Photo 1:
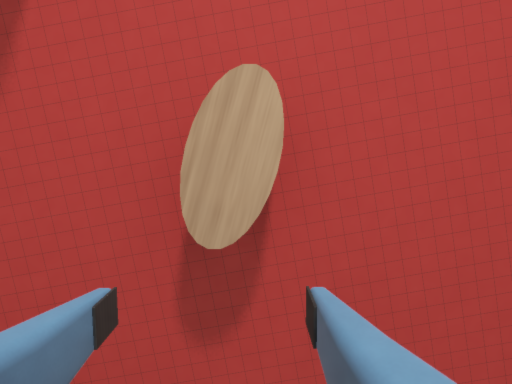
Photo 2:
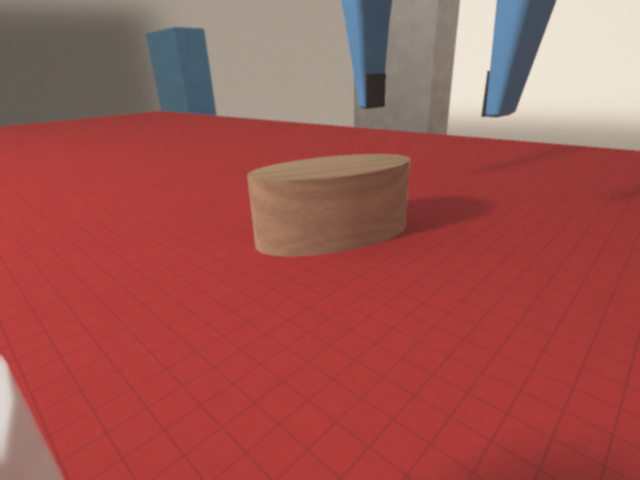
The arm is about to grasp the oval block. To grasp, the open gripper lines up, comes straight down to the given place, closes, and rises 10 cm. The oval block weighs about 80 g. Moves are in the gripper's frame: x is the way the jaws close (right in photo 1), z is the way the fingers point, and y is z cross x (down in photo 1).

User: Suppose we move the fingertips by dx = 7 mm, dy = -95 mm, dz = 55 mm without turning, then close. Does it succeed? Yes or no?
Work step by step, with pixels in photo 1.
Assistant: Open fingertips: (161, 103) and (306, 103)
Their height above the table: 8 mm
Way in: clear.
The fingers overlap it by 32 mm from their tips.
Width at the pads: 39 mm
Once gripped, the pads press on it about 15° from head-on.
Weight: about 80 g
Center of mass: (234, 158), 32 mm horizontally from the middle of where it's gripped
The pads can hold that.
Answer: Yes

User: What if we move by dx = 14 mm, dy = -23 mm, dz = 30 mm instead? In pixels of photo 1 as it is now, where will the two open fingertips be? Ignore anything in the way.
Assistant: (167, 238) and (325, 237)

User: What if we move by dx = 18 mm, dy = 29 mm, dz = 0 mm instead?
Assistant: (161, 368) and (346, 368)

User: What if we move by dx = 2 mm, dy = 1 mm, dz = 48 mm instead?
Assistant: (155, 272) and (298, 272)
